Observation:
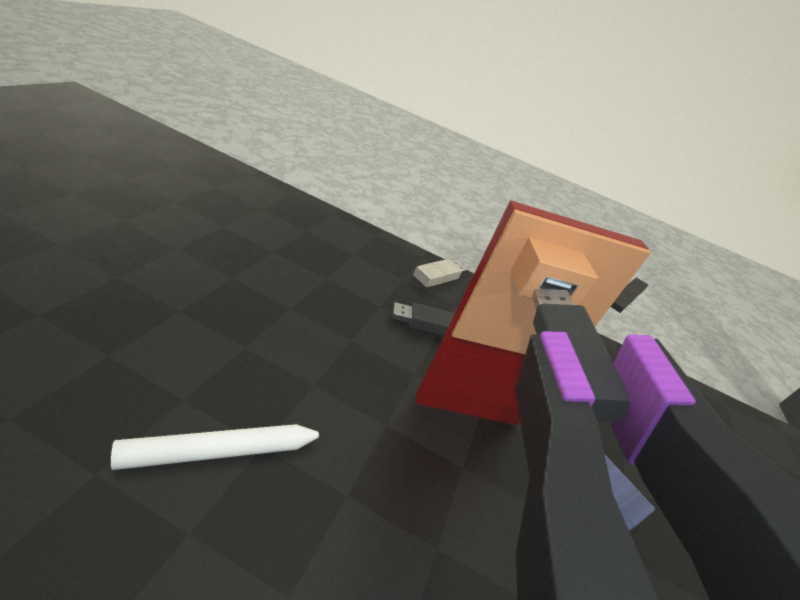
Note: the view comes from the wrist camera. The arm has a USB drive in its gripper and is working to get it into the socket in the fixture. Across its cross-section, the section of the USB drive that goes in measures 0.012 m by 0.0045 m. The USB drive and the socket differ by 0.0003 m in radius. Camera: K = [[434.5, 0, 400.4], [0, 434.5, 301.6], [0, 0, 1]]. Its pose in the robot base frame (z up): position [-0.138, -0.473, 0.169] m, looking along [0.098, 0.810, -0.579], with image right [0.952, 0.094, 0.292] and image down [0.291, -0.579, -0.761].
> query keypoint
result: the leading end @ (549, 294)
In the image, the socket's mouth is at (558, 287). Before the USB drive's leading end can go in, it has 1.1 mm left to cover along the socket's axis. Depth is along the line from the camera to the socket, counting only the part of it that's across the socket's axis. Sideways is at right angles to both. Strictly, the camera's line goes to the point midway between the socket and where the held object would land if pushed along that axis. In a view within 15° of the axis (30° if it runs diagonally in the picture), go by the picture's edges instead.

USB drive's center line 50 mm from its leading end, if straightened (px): (597, 402)
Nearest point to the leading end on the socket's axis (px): (559, 288)
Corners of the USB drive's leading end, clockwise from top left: (534, 288), (567, 289), (564, 299), (531, 298)
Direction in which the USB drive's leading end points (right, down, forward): [0.03, -0.60, 0.80]
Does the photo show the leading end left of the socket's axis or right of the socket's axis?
Left
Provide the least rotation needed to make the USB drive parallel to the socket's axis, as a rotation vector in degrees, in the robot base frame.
[0, 0, 1]
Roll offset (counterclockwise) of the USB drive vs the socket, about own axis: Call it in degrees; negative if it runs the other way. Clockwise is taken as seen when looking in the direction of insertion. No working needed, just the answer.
15.0
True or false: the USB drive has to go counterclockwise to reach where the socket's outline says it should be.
False.
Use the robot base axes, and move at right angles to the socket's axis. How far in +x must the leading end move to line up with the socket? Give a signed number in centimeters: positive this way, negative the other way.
0.22
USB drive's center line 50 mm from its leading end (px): (595, 402)
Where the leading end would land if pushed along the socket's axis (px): (548, 292)
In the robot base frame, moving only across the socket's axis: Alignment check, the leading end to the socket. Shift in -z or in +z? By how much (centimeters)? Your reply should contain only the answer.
+z, 0.32 cm
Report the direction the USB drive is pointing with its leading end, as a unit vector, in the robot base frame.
[-0.07, 1.00, 0.00]
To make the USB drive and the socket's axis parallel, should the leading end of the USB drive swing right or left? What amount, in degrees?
Left, 0.7°
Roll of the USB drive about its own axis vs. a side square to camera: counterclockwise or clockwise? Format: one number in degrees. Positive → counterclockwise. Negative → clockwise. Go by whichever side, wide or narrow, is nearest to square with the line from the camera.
-30.6
